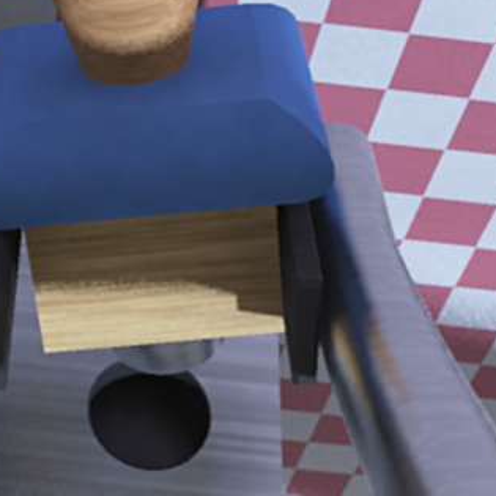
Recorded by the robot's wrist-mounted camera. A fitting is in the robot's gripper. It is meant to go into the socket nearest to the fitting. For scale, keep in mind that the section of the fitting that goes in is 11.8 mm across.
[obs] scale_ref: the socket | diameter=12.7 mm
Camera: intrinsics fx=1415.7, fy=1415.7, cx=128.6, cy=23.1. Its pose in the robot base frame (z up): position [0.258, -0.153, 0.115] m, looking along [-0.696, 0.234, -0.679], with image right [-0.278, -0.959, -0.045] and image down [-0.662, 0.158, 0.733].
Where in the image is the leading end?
[168, 336]

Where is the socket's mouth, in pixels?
[149, 410]

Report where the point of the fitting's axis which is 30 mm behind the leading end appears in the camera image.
[136, 71]

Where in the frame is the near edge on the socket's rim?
[132, 464]

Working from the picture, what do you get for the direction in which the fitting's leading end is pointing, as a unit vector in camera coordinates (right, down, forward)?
[0.11, 0.90, 0.43]

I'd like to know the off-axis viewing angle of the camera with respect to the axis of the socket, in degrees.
29°

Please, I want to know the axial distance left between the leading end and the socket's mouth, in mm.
12.2 mm

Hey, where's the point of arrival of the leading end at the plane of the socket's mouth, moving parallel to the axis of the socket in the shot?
[149, 395]

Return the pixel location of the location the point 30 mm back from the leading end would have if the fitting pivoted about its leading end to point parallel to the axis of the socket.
[226, 156]

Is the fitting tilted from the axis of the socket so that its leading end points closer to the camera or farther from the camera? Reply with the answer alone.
closer

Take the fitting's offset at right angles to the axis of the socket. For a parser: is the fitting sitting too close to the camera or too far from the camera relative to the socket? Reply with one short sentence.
It is too far from the camera.

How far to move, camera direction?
1.7 mm toward the camera.

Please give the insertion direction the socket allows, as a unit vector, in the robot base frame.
[-0.91, 0.41, 0.00]

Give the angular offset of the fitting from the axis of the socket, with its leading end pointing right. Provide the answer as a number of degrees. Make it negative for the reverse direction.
20

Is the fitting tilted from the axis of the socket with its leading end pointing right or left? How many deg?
right, 20°

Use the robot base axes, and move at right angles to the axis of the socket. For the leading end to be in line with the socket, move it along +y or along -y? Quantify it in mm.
-y, 0.1 mm

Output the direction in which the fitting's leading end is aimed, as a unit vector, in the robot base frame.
[-0.92, 0.14, 0.36]
